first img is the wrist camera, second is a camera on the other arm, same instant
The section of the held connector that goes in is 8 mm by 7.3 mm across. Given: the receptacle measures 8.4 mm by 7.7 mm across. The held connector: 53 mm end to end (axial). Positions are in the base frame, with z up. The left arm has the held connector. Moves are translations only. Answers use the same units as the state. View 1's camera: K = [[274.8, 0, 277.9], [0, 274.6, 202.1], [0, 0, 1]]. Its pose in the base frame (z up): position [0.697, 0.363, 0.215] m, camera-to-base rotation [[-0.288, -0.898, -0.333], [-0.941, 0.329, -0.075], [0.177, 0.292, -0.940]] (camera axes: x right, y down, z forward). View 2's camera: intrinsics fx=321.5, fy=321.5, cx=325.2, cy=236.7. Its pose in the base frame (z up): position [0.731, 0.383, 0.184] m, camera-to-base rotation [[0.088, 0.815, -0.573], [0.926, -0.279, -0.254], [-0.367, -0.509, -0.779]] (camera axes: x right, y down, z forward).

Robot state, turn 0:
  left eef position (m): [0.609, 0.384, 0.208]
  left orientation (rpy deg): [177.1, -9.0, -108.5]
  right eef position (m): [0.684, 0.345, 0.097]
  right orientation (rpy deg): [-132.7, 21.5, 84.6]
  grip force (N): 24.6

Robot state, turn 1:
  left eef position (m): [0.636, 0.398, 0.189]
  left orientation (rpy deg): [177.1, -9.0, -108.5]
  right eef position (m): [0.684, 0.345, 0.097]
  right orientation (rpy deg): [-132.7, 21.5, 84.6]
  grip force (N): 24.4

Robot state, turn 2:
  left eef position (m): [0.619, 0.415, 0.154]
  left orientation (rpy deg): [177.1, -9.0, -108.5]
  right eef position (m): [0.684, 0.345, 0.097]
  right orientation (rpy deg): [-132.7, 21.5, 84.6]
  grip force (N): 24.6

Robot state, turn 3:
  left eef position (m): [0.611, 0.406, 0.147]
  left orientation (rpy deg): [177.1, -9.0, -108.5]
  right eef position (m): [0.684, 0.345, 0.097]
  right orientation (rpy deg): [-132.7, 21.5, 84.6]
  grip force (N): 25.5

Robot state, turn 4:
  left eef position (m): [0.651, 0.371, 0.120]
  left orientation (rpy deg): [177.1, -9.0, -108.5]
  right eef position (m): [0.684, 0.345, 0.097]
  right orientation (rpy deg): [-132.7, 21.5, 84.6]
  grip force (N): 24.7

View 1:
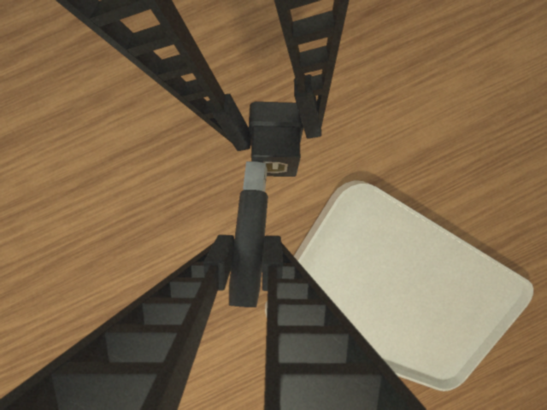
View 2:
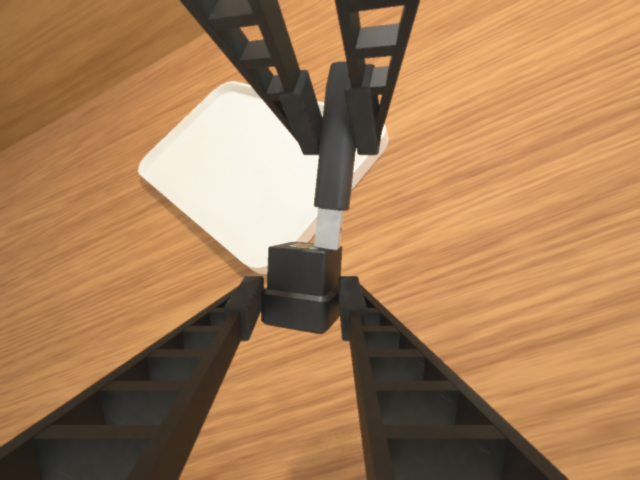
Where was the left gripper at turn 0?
[0.609, 0.384, 0.208]

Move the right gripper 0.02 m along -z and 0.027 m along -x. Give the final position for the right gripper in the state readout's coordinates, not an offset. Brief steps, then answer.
Now at [0.684, 0.345, 0.097]
Move by [-0.027, 0.000, -0.020]
x: 0.684 - 0.027 = 0.657
y: 0.345 + 0.000 = 0.345
z: 0.097 - 0.020 = 0.077
Answer: [0.657, 0.345, 0.077]
